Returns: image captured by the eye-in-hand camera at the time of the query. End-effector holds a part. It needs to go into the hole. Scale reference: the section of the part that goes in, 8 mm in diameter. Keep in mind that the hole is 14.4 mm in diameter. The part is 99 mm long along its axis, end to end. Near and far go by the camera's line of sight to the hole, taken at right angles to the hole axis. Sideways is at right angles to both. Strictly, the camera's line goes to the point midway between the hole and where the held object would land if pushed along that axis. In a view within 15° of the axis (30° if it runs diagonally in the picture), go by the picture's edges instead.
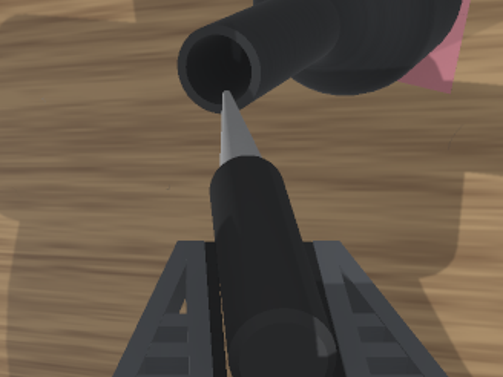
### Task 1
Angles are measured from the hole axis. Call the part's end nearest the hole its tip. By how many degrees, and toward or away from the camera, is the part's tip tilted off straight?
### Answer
23 degrees, away from the camera.

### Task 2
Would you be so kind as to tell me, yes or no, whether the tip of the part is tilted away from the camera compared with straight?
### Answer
Yes

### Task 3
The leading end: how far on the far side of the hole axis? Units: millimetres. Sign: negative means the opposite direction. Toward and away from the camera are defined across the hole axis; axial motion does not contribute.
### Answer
-2.6

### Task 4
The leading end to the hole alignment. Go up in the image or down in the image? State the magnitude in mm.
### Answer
up, 5.0 mm

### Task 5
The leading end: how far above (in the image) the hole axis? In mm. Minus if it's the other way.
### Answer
-5.0

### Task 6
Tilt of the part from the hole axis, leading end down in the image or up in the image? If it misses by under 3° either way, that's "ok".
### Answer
up

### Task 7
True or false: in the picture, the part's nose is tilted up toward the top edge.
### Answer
True

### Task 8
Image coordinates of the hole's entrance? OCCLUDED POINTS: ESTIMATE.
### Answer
x=218, y=69

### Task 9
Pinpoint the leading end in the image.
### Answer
x=226, y=94

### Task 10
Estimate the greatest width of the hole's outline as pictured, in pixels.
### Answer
72 px

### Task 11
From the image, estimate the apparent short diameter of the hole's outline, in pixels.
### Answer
64 px

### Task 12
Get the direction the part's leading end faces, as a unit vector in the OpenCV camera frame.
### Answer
[0.00, -0.27, 0.96]

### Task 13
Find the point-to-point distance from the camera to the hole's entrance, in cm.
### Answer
20.4 cm

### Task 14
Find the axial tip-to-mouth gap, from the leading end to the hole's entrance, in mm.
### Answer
7.1 mm

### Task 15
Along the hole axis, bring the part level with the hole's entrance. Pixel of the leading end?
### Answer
x=240, y=86

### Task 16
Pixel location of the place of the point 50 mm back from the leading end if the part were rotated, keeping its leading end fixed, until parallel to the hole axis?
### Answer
x=95, y=171
